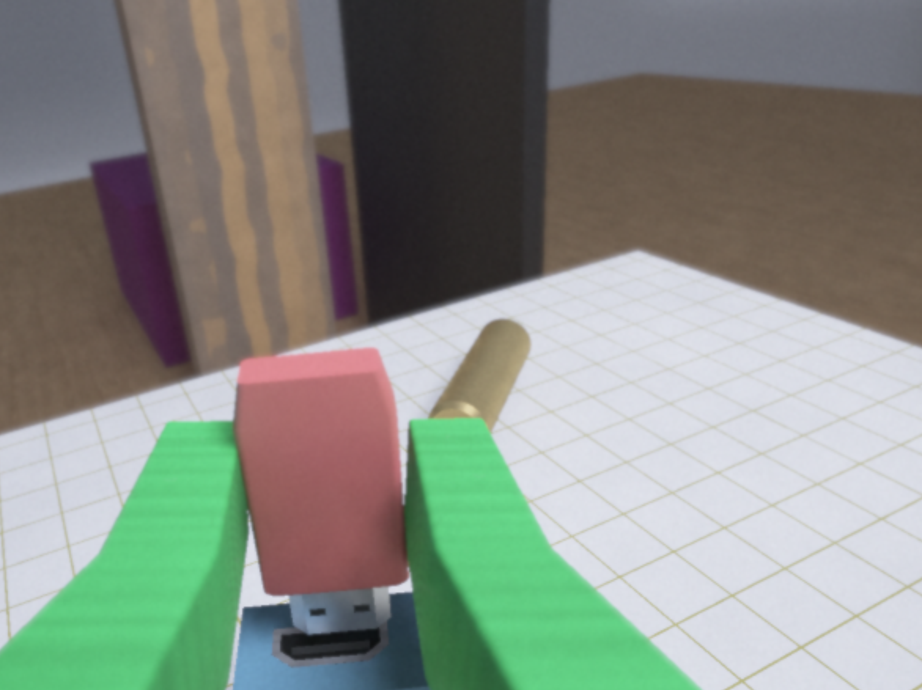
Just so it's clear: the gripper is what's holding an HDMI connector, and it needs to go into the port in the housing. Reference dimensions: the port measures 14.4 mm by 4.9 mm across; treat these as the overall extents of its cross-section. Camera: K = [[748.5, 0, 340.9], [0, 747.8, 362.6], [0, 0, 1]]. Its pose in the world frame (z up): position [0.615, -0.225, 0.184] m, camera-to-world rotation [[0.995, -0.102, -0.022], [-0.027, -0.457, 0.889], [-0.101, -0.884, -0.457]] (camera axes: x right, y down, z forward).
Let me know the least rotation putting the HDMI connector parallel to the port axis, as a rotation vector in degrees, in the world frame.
[0, 0, 0]

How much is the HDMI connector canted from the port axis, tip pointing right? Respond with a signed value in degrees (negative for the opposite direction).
0

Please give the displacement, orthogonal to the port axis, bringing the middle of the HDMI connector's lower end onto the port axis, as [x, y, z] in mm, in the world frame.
[-2.0, -2.0, 0.0]

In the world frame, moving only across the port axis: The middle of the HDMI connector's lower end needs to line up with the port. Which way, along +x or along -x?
-x

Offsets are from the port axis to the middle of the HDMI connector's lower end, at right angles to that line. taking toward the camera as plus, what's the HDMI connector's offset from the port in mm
-2 mm

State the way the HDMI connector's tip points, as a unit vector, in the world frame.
[-0.01, 0.00, -1.00]

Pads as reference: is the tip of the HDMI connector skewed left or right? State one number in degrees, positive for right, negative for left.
+6
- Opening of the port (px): (330, 643)
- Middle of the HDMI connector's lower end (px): (342, 620)
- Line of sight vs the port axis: 43°
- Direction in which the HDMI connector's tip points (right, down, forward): [0.09, 0.88, 0.46]
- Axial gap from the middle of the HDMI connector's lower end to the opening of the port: 2 mm
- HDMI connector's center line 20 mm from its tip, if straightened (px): (327, 509)
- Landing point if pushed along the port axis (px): (343, 631)
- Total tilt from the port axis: 0°
